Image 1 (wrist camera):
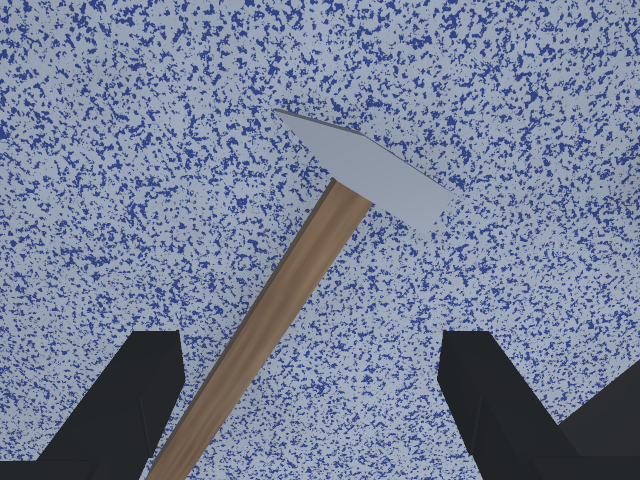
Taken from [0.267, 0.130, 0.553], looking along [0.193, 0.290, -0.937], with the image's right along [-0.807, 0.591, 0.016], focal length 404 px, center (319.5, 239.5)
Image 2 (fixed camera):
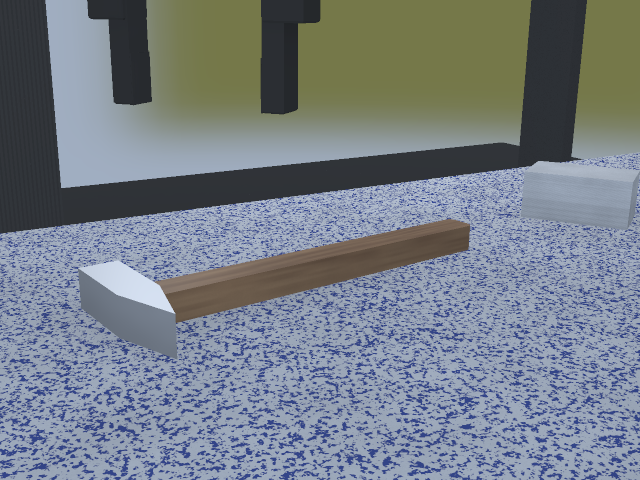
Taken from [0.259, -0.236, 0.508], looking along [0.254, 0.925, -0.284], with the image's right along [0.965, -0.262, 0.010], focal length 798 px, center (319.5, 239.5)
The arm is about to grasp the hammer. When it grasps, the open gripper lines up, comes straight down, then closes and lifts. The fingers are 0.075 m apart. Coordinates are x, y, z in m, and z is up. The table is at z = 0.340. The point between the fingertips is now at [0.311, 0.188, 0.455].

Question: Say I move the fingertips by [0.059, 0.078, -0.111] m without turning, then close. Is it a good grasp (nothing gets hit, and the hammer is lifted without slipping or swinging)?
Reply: No.

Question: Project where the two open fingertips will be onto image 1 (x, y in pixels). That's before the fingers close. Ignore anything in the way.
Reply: [250, 377] and [369, 376]

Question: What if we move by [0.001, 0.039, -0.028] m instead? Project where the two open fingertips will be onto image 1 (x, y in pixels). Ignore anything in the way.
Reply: [272, 379] and [465, 378]

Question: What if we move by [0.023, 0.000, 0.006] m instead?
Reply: [117, 408] and [377, 407]
